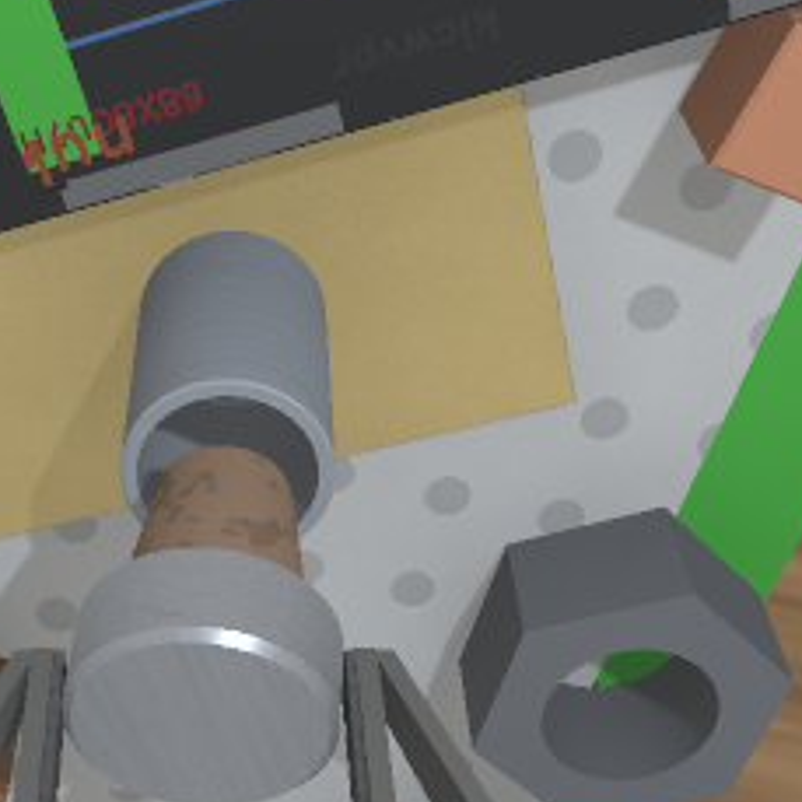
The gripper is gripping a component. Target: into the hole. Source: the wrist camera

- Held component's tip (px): (225, 497)
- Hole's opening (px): (227, 476)
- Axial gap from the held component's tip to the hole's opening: 3 mm
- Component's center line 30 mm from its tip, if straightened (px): (219, 675)
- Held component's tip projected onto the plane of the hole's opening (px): (225, 483)
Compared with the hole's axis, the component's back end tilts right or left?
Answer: Left
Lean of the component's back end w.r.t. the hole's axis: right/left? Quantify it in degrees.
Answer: Left, 3 degrees
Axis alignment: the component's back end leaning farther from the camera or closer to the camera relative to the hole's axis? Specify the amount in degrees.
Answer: Farther, 9 degrees
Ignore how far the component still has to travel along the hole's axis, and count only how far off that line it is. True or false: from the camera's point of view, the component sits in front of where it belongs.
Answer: False
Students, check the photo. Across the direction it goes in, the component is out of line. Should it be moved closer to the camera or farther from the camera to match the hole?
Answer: Closer
